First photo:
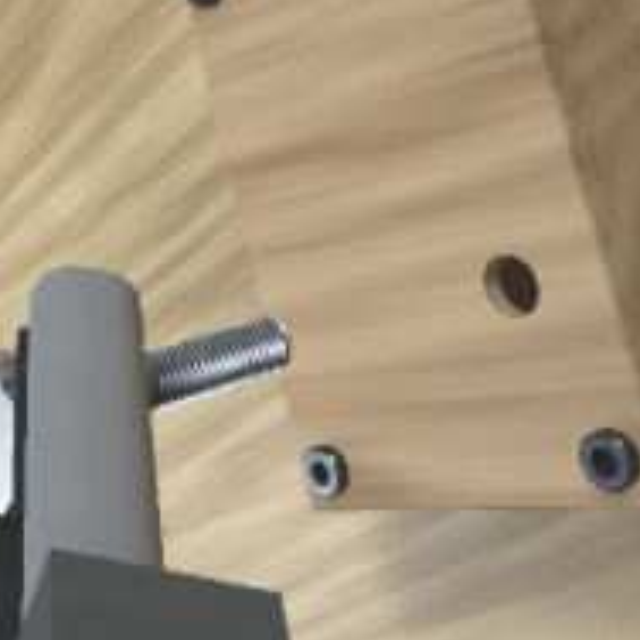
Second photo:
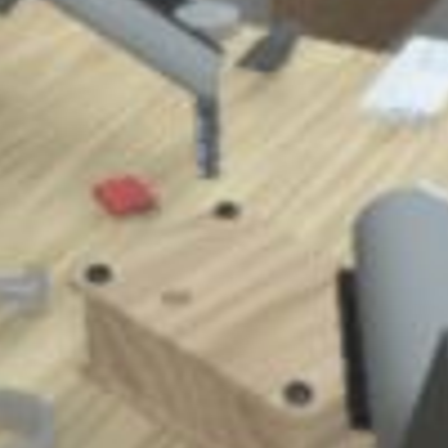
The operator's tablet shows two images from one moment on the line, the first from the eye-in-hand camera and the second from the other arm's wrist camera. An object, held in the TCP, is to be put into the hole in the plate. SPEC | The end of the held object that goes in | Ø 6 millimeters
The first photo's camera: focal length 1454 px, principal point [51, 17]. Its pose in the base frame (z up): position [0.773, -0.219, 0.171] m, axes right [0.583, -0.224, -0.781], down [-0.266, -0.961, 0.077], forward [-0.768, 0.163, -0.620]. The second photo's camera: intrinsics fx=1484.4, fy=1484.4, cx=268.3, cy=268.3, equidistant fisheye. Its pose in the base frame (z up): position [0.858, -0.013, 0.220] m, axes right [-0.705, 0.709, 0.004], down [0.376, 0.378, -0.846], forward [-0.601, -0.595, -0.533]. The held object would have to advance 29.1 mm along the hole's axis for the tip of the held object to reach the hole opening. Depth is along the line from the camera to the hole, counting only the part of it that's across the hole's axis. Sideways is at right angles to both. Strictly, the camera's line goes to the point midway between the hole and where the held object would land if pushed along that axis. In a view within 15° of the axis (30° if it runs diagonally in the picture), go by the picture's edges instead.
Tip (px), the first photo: [272, 343]
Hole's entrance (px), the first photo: [510, 286]
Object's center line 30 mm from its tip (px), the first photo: [59, 410]
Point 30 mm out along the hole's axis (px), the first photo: [340, 342]
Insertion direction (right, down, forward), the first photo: [0.78, -0.08, 0.62]
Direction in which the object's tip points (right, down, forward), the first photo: [0.78, -0.08, 0.62]
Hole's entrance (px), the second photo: [175, 297]
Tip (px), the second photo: [208, 174]
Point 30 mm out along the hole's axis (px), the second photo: [172, 186]
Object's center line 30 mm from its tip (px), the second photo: [206, 54]
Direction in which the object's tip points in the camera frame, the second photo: [0.00, 0.85, 0.53]
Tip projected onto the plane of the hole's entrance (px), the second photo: [210, 281]
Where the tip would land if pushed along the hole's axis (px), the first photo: [436, 291]
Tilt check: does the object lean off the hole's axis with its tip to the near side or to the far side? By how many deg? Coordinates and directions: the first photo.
0 degrees
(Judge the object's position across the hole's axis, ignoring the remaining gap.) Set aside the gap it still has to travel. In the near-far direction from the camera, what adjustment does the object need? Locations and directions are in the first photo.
Move it nearer the camera.
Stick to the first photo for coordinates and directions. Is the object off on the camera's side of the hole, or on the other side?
the other side
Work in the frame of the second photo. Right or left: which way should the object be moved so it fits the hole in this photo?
left
